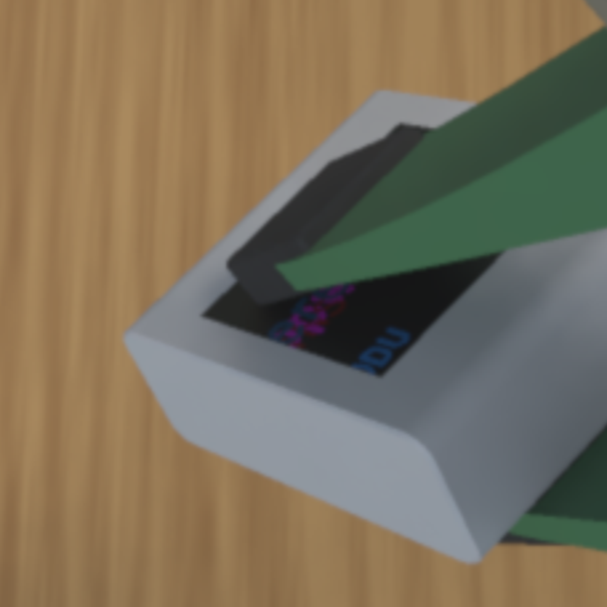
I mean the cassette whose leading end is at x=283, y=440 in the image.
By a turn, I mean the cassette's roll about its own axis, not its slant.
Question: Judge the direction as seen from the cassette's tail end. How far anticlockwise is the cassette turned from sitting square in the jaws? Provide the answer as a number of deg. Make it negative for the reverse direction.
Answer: 27
